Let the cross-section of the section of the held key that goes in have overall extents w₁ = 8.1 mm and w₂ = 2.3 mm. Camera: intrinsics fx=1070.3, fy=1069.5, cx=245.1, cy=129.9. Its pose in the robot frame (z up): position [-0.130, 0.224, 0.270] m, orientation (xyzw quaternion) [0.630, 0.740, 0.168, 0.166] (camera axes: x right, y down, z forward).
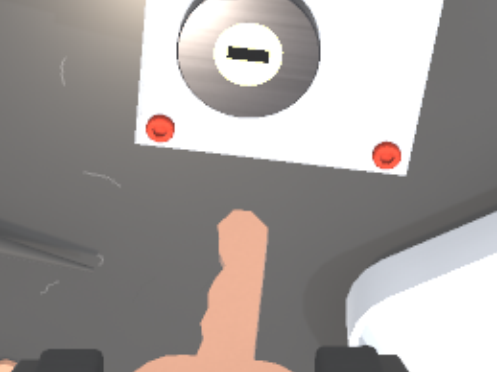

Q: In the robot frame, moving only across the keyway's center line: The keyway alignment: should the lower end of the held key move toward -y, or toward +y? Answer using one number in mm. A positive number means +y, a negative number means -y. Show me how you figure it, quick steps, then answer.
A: Move to the right ≈ -1.1 mm, along [-0.08, 1.00, 0.00]
Move further from the camera ≈ 2.3 mm, along [1.00, 0.08, 0.00]
y: -1.1 × 1.0 + 2.3 × 0.08 = -0.9 mm
=> -0.9

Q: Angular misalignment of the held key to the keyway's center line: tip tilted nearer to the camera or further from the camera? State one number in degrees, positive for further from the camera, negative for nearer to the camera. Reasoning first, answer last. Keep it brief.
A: Tip at (242, 215)
20 mm back along its center line: (227, 327)
If it were straight, that would be at (236, 294)
The difference has a component of 38.6 px further from the camera
At about 6.0 px/mm, that's 38.6 / 6.0 = 6.4 mm
Its rear end leans asin(6.4 / 20) = 19° that way, so its tip points nearer to the camera
=> -19

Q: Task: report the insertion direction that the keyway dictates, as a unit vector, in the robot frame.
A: [0.00, 0.00, -1.00]

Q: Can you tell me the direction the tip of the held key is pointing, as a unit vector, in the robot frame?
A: [-0.32, 0.02, -0.95]

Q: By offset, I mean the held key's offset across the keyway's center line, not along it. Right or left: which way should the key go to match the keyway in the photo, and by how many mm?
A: Left, 1.1 mm

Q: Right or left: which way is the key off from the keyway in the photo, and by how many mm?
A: Right, 1.1 mm

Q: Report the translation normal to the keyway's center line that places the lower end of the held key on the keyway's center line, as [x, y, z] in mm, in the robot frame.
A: [2.4, -0.9, 0.0]

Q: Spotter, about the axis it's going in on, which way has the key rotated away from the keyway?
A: Counterclockwise

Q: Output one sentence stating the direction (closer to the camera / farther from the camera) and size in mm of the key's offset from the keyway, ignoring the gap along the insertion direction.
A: The key is 2.3 mm closer to the camera.

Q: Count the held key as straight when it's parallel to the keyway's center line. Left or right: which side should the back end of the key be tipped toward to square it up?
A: Right
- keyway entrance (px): (248, 54)
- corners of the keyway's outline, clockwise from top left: (228, 45), (269, 50), (268, 63), (226, 58)
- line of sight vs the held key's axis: 51 degrees

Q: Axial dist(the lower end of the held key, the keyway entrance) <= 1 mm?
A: no
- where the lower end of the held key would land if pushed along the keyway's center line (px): (254, 44)
